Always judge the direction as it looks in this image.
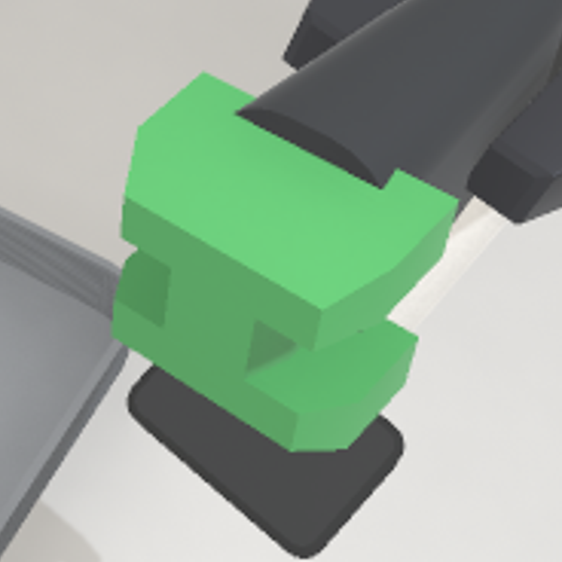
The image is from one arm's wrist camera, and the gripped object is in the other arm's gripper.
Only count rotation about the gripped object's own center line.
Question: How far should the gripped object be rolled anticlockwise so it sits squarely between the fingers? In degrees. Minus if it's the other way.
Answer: -13
